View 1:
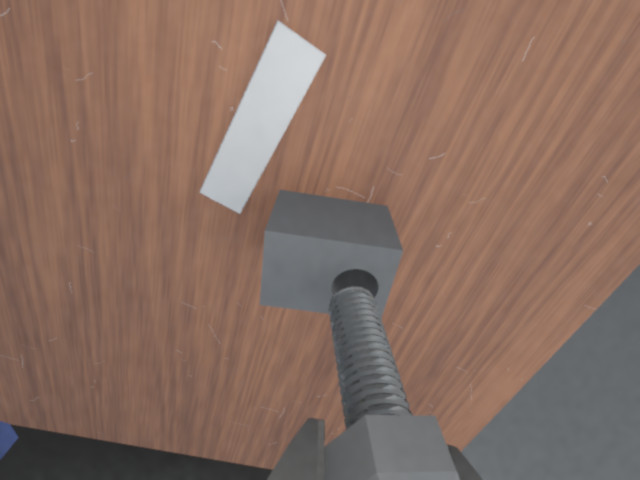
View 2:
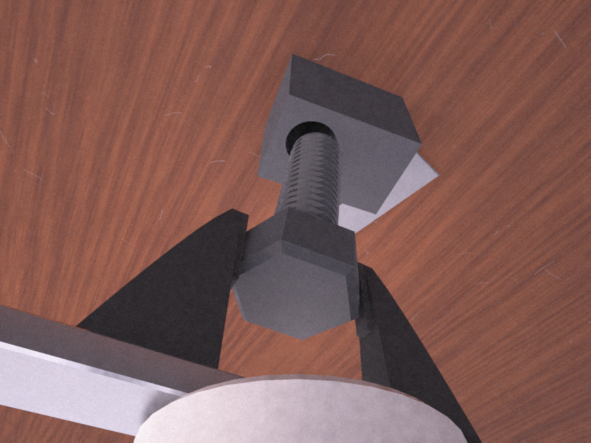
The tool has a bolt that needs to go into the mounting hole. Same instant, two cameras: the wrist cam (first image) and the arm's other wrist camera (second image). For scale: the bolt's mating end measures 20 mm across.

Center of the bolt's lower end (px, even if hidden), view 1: [351, 303]
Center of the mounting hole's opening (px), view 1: [354, 288]
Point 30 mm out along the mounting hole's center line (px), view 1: [359, 340]
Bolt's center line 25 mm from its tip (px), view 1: [362, 351]
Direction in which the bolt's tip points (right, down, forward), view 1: [-0.09, -0.52, 0.85]
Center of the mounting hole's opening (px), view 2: [311, 144]
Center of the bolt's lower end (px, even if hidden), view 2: [316, 154]
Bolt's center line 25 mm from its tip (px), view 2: [310, 191]
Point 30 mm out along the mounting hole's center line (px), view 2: [311, 188]
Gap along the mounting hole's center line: 8.9 mm
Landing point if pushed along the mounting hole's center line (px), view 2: [316, 143]
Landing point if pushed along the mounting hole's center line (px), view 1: [350, 290]
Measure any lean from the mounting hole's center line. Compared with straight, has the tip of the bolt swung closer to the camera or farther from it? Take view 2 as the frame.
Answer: farther
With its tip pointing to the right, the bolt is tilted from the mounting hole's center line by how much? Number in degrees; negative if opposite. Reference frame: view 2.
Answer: 6
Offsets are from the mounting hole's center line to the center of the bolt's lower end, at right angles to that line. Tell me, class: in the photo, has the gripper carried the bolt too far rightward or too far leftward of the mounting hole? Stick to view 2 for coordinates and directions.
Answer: It has carried it too far rightward.
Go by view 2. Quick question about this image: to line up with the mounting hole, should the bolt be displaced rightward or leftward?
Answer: It should be displaced leftward.
